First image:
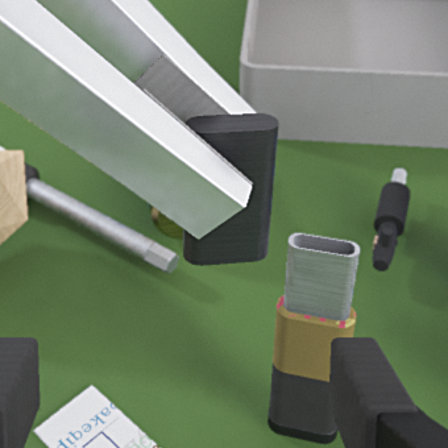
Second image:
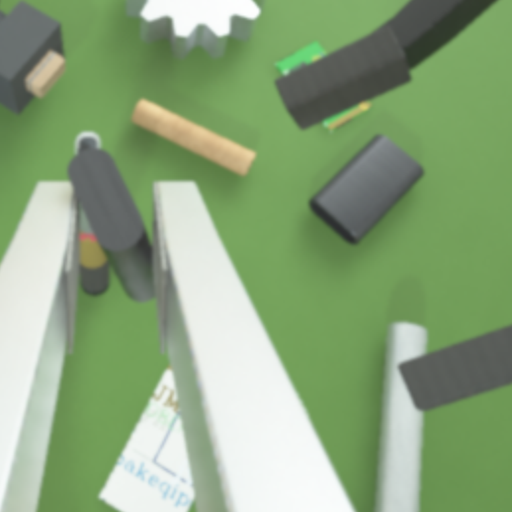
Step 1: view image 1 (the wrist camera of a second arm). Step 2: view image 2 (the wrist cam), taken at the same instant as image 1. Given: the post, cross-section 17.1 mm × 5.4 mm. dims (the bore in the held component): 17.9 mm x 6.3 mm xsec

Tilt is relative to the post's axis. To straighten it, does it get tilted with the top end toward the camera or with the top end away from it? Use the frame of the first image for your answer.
Top toward
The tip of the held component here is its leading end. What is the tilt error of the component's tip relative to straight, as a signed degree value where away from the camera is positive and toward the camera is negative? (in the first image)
-9°
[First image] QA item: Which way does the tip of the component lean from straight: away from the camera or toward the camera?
The tip leans 9° toward the camera.
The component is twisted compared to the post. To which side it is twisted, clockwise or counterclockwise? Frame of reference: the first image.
Counterclockwise
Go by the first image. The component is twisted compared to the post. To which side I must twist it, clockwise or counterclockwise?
Clockwise
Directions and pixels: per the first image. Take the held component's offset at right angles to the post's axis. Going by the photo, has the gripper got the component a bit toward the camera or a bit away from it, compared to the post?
A bit toward the camera, 7.0 mm.
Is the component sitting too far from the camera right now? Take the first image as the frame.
No
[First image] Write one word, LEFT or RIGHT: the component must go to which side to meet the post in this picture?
RIGHT
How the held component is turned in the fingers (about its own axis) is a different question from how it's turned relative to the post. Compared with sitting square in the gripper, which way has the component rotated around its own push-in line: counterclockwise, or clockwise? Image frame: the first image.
It has rotated counterclockwise, by 24 degrees.
